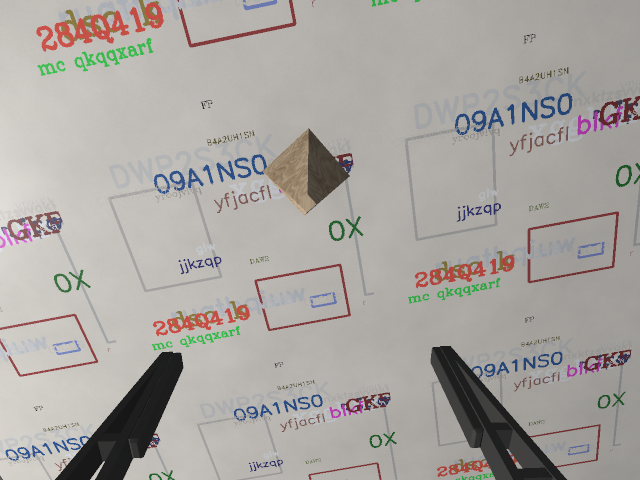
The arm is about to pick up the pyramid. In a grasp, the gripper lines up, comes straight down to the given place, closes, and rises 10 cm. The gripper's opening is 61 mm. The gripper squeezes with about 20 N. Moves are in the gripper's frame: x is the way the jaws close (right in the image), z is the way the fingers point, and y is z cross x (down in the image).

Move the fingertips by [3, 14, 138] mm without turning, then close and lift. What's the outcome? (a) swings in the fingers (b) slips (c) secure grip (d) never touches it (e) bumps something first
d

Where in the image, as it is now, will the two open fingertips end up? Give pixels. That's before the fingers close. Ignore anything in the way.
[259, 230] and [362, 229]

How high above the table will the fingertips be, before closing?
27 mm

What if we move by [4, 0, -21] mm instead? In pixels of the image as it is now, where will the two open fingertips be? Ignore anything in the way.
[172, 428] and [482, 419]

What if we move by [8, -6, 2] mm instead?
[216, 332] and [463, 327]

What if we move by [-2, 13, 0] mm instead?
[179, 401] and [416, 395]
